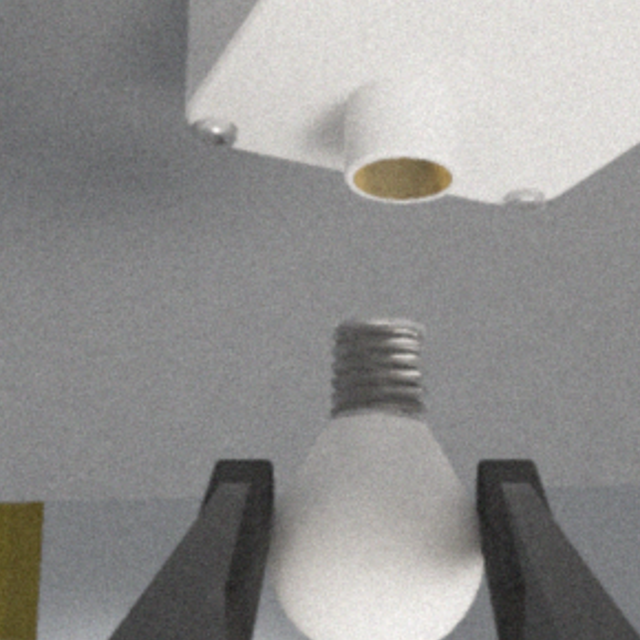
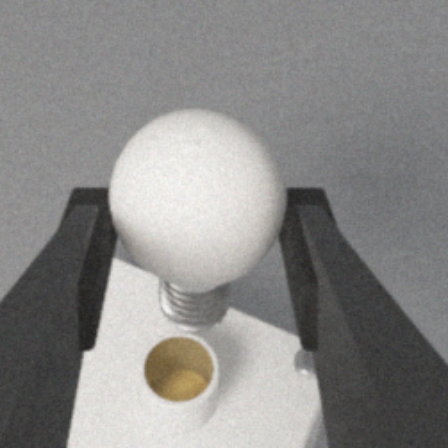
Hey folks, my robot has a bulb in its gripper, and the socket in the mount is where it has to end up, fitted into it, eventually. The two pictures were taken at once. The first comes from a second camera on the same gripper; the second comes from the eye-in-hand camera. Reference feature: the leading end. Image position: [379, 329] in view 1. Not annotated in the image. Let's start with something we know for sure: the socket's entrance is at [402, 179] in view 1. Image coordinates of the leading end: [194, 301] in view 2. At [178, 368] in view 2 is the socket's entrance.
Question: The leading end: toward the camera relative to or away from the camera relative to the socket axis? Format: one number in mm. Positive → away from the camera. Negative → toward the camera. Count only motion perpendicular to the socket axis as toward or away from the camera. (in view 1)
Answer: 2.1
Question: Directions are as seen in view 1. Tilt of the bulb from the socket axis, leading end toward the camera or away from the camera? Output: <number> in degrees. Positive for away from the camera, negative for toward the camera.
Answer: -2
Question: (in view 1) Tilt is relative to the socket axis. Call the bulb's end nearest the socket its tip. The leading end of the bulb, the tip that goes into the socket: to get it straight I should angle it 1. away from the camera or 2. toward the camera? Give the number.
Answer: 1
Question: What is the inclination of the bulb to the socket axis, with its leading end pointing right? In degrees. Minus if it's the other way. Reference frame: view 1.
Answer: 1
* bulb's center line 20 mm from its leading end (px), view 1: [376, 467]
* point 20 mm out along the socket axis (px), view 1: [402, 312]
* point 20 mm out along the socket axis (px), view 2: [177, 316]
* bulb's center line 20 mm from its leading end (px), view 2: [196, 238]
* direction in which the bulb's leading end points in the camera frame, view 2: [-0.02, 0.75, 0.66]
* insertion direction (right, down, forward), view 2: [-0.01, 0.73, 0.68]
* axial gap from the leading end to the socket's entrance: 21.9 mm
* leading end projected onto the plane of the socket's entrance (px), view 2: [194, 358]
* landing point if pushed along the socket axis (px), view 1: [380, 185]
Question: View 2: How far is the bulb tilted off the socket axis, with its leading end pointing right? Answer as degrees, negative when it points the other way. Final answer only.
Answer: -1
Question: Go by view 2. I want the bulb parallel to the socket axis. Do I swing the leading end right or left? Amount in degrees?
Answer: right, 1°
